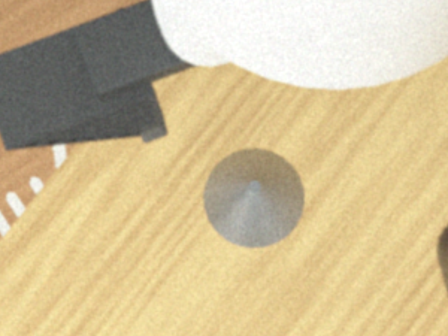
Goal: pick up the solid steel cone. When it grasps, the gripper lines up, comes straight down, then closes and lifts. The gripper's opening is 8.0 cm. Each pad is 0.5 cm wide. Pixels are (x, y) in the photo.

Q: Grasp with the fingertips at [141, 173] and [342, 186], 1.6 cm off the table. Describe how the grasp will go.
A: It slips out of the fingers as they lift.
